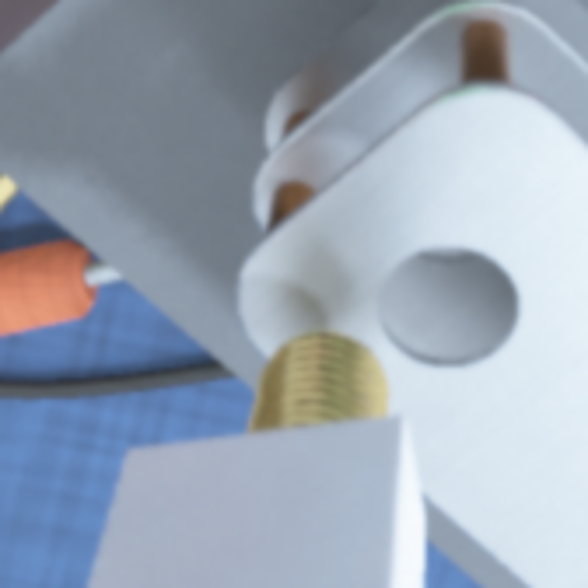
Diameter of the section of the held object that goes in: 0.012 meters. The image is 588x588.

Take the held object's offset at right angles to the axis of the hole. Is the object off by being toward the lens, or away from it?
Away from the lens, 4.2 mm.

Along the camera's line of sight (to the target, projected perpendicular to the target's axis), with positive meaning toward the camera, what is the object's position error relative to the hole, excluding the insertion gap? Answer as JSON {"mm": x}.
{"mm": -4.2}

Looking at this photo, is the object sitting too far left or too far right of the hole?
It's sitting too far left.

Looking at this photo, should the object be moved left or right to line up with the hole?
It should be moved right.

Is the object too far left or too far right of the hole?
left

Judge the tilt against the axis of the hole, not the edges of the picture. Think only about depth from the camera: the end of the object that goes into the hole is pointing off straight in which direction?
Away from the camera

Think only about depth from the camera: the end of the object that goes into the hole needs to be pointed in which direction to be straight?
Toward the camera

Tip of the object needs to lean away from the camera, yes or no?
No
